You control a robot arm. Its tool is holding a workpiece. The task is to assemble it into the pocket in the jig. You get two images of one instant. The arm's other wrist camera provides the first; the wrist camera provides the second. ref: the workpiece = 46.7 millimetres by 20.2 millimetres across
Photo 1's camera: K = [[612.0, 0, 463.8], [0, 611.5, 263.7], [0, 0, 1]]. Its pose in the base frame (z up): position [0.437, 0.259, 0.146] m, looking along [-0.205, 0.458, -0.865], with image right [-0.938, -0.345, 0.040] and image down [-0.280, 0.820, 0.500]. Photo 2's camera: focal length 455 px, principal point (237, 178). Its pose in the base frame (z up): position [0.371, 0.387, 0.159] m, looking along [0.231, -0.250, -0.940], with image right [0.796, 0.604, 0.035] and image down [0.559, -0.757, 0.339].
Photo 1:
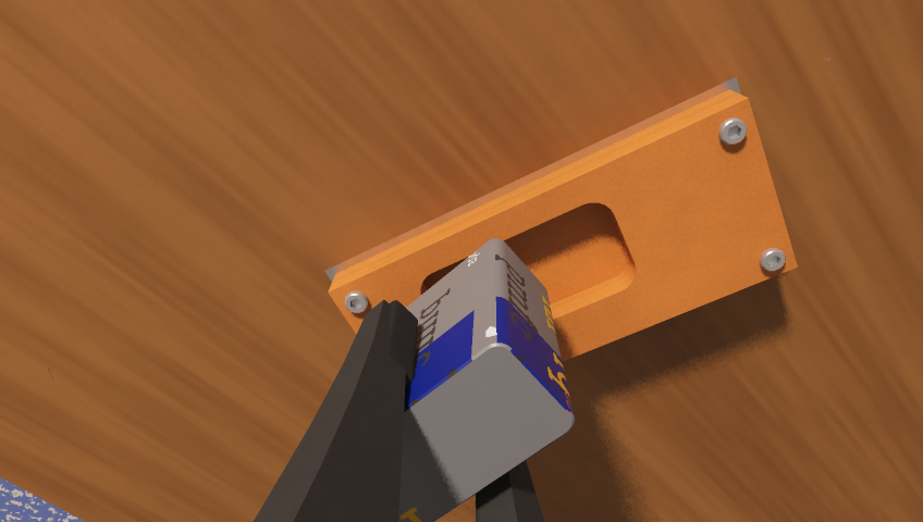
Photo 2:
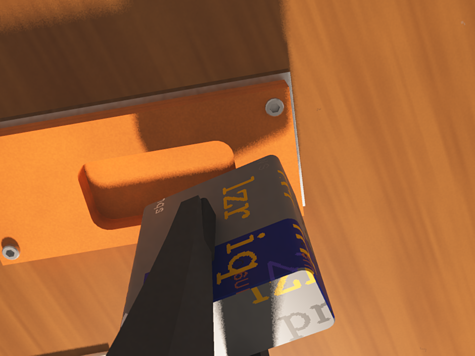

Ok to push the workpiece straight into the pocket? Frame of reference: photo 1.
No. Tilt the workpiece's rear end 2° right and 5° farther from the camera, pivoting on its leading end. Turn it 15° clockwise, as seen from its rear end. Shift the workpiece 20.0 mm right and 3.2 mm closer to the camera. Then push it straight in.
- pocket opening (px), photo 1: (527, 282)
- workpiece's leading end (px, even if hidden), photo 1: (450, 322)
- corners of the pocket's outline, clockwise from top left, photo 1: (412, 282), (605, 194), (642, 282), (458, 359)
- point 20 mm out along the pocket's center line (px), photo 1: (535, 322)
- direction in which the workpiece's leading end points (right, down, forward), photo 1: [0.04, -0.35, 0.94]
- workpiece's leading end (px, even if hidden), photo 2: (220, 204)
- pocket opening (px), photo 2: (160, 187)
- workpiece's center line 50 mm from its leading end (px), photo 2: (226, 325)
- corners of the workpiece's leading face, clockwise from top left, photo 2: (142, 208), (275, 152), (296, 200), (171, 250)
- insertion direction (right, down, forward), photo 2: [-0.05, -0.42, 0.91]
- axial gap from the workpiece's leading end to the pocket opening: 11.6 mm
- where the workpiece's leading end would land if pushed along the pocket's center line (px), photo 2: (219, 188)
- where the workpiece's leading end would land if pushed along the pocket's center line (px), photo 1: (451, 299)
